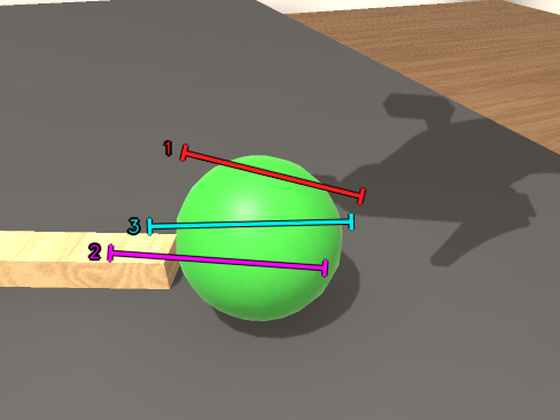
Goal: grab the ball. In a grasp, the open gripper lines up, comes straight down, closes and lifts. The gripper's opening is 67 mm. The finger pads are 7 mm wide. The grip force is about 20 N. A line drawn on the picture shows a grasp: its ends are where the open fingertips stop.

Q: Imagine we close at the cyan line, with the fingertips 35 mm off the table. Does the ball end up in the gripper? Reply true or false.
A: true
